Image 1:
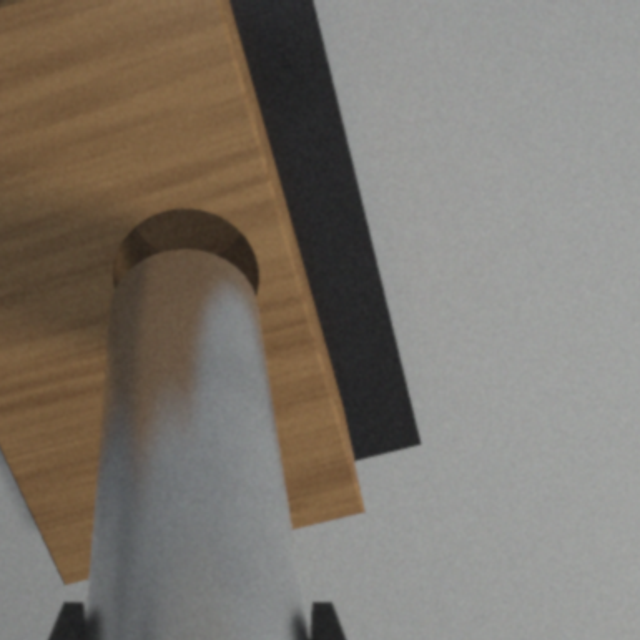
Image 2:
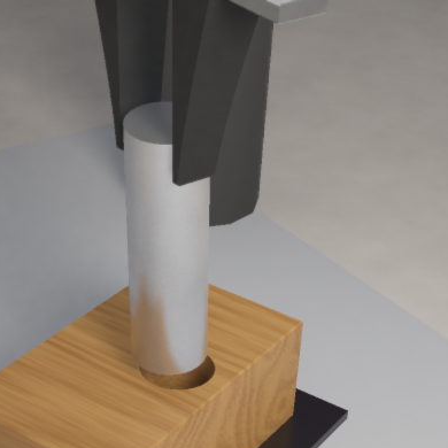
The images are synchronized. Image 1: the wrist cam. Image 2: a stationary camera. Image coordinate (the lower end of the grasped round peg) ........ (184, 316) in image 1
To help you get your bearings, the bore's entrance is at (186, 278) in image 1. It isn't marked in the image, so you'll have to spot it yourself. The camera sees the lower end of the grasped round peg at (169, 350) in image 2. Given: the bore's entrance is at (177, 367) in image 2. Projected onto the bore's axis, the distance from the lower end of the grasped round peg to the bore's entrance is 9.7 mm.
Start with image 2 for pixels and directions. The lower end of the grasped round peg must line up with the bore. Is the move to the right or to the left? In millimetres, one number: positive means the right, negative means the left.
3
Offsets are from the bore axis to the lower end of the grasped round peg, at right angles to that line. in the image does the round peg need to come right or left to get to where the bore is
right
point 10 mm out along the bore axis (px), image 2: (178, 346)
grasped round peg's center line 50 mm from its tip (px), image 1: (189, 470)
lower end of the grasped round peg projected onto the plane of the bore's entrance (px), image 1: (185, 296)
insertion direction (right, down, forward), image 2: [-0.07, 0.84, 0.54]
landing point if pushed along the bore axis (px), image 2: (168, 370)
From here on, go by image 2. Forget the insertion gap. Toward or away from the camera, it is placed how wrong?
Too much toward the camera
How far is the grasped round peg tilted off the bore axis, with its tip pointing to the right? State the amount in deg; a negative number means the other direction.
2
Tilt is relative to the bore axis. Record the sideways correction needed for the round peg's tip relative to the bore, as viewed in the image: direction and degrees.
Left, 2°
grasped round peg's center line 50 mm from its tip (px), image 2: (168, 245)
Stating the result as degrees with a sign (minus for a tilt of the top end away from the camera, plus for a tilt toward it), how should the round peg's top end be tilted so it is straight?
-5°
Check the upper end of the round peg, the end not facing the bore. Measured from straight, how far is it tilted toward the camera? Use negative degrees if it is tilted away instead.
5°
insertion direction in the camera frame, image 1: [0.00, -0.49, 0.87]
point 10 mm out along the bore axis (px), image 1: (185, 298)
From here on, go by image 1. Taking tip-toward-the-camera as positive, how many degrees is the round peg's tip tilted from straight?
5 degrees
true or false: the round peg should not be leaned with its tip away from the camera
false
